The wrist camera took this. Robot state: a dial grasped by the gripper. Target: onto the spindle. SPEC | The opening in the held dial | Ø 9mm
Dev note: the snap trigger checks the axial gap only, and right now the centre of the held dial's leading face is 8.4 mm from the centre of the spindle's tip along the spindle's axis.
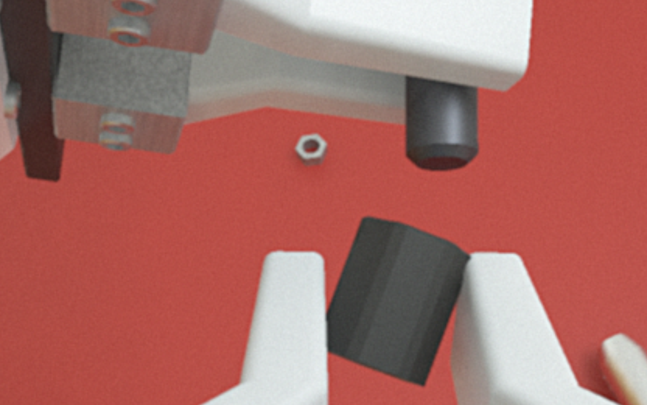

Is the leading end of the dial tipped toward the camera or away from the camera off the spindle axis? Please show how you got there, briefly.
If it were straight, the dial would be seen about 77° from end-on
It's seen about 81° from end-on
Its tail end leans 81 - 77 = 4° away from the camera, so its leading end points toward the camera
Final answer: toward
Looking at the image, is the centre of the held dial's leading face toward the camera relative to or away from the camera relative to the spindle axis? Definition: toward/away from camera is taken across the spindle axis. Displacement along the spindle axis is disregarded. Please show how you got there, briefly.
Leading end at (416, 237), spindle at (441, 163)
Gap along the axis ≈ 8.4 mm
Pushed straight on, it lands at (416, 170)
Its miss has a component of 5.3 px away from the camera
Scale that way ≈ 2.36 px/mm
Offset = 5.3 / 2.36 = 2.2 mm
Final answer: away
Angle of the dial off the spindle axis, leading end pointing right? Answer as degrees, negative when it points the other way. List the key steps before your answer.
Leading end at (416, 237)
10 mm back along its center line: (387, 314)
If it were straight, that would be at (416, 318)
The difference has a component of 29.2 px left
At about 8.3 px/mm, that's 29.2 / 8.3 = 3.5 mm
Its tail end leans asin(3.5 / 10) = 20° that way, so its leading end points right
Final answer: 20
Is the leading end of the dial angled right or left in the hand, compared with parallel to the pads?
right
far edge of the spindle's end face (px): (441, 171)
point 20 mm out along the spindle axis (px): (442, 328)
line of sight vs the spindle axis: 73°
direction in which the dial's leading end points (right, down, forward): [0.35, -0.94, 0.00]
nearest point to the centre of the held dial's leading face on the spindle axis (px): (442, 232)
